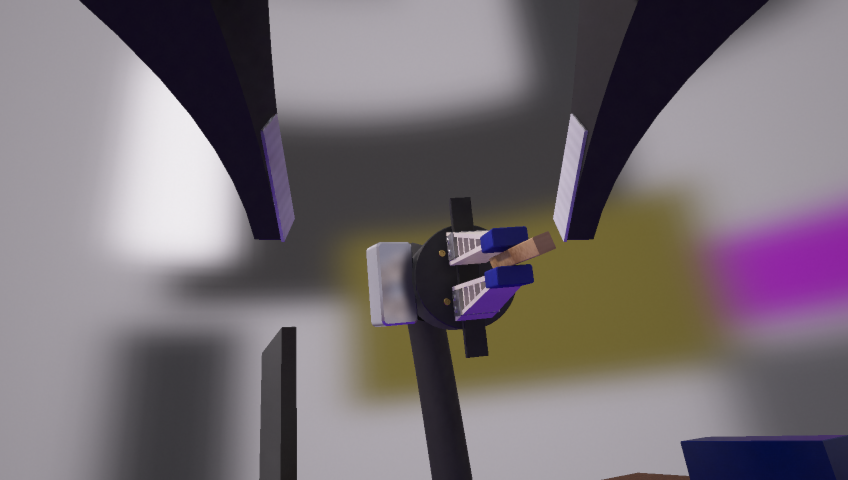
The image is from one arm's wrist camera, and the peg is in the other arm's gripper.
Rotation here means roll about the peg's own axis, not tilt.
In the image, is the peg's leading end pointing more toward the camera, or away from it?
toward
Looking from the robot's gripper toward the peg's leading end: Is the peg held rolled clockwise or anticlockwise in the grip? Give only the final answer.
clockwise
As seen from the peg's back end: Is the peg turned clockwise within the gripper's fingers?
yes
